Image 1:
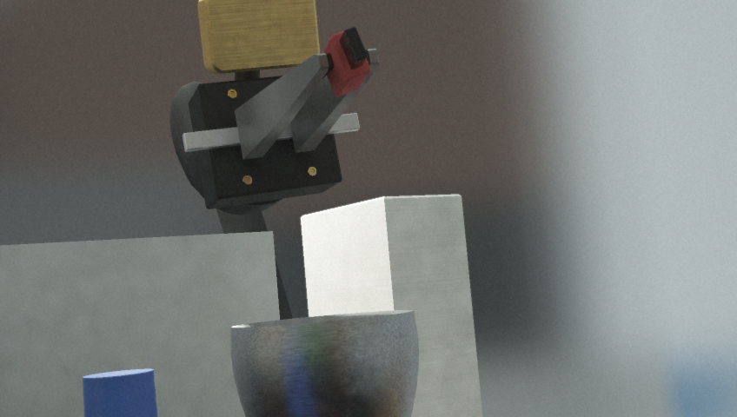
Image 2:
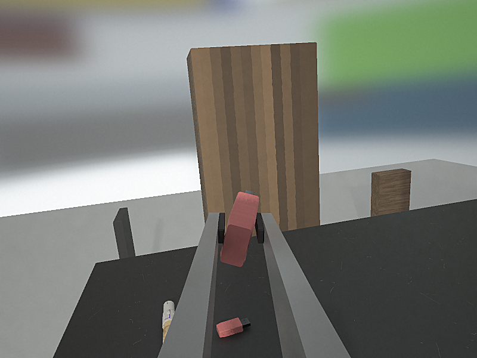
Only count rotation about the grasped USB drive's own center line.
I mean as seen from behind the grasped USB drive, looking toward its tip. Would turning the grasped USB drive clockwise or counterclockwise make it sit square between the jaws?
Counterclockwise

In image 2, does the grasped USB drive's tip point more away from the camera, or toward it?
Away

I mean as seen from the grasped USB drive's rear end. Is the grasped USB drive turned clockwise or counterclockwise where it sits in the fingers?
Clockwise

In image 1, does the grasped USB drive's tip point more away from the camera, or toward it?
Toward
